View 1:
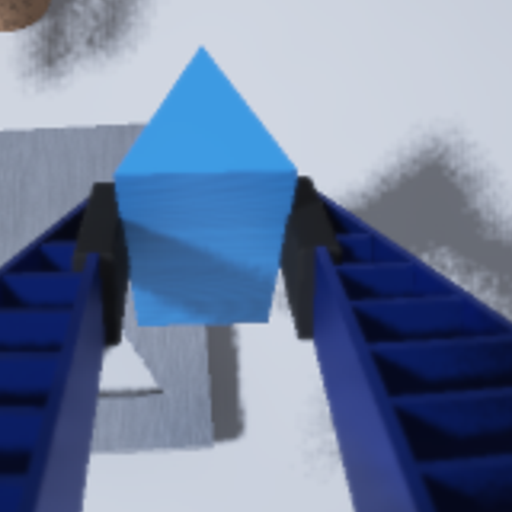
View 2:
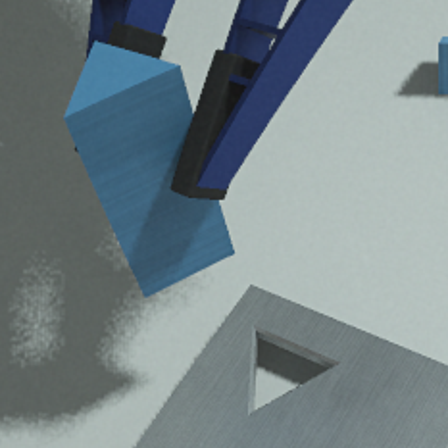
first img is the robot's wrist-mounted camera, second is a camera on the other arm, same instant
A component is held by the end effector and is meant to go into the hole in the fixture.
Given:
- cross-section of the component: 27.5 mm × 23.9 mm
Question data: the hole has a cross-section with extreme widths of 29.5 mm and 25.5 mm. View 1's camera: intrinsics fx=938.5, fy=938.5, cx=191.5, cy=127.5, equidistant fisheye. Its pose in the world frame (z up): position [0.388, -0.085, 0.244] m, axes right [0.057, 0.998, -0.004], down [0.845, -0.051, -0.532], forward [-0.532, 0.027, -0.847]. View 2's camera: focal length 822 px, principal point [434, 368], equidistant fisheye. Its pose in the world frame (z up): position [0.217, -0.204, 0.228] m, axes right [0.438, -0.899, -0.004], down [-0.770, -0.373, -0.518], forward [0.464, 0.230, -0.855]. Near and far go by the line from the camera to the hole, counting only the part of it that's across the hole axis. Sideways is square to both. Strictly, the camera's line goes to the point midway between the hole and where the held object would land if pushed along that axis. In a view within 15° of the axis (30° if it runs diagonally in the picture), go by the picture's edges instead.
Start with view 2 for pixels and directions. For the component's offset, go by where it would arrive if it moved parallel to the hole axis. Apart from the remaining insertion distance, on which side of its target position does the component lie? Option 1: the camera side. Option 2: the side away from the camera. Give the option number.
2

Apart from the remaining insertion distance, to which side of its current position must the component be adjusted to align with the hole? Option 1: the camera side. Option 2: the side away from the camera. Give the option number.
1

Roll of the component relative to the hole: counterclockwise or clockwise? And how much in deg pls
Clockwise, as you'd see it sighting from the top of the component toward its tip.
2° clockwise

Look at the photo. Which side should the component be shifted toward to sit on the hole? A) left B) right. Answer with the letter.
B

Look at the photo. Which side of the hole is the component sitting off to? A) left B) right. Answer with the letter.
A

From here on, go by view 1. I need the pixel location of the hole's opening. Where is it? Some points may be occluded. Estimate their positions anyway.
[105, 363]

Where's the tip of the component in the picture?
[202, 290]

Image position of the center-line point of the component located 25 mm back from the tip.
[202, 240]

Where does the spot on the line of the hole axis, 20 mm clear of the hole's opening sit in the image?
[98, 337]

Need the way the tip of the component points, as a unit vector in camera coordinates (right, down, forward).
[0.00, 0.53, 0.85]

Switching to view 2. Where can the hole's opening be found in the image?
[280, 366]

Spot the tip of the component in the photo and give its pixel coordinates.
[180, 256]

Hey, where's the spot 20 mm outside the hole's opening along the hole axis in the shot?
[269, 330]

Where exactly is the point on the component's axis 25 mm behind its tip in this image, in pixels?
[156, 195]

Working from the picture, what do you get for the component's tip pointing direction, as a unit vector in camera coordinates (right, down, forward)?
[0.00, 0.52, 0.86]

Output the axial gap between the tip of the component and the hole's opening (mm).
43.1

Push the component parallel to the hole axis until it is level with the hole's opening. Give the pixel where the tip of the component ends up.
[214, 341]

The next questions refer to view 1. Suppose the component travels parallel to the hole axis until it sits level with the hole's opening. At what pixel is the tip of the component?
[201, 353]

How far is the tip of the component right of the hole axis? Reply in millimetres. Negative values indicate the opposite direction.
24.5
